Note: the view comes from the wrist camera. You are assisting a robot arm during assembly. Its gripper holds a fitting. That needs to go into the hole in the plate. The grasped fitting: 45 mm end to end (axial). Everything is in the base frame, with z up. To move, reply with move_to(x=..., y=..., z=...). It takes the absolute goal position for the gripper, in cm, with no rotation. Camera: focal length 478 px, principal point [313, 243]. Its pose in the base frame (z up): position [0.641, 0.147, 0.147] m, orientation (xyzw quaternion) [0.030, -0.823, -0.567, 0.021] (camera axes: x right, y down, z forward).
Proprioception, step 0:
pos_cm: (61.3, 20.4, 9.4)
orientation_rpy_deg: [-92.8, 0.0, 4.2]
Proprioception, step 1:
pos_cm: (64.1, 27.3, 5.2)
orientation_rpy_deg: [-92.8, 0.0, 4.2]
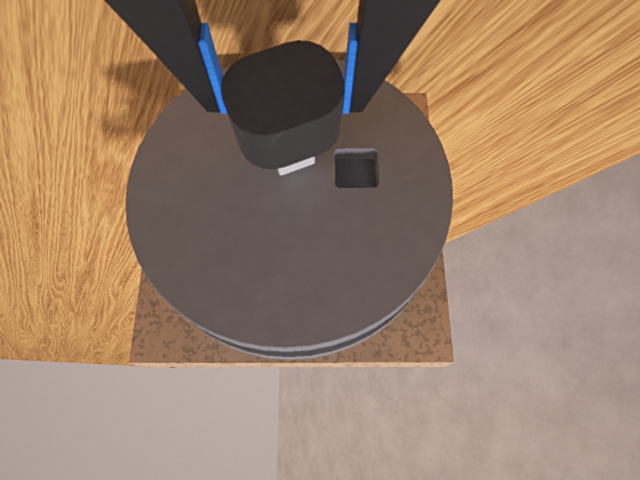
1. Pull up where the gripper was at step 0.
(61.3, 20.4, 9.4)

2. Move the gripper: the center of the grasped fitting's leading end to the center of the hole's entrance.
move_to(x=61.6, y=27.2, z=5.8)

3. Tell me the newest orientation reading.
[-92.8, 0.0, 4.2]

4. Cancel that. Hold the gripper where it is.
move_to(x=64.1, y=27.3, z=5.2)
